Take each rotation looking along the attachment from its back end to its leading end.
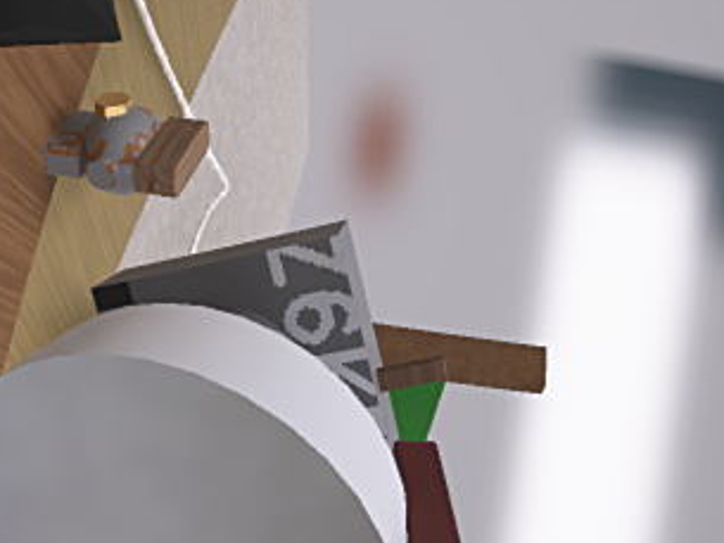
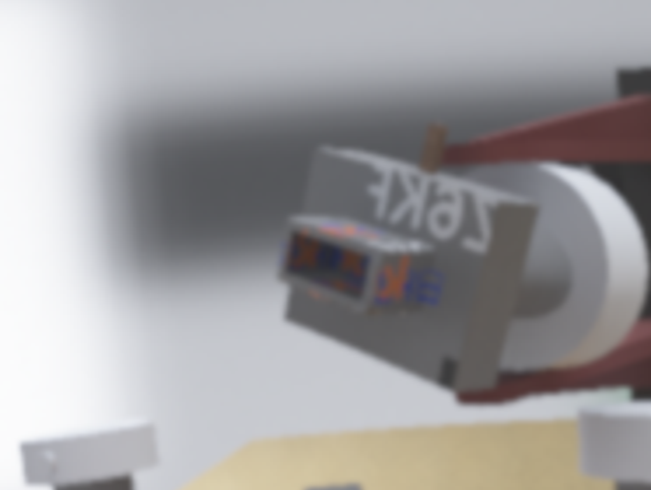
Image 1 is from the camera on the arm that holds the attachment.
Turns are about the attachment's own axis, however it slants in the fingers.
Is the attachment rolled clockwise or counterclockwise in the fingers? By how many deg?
counterclockwise, 16.1°
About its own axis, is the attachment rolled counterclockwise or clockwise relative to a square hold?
counterclockwise
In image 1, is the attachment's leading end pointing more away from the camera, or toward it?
away
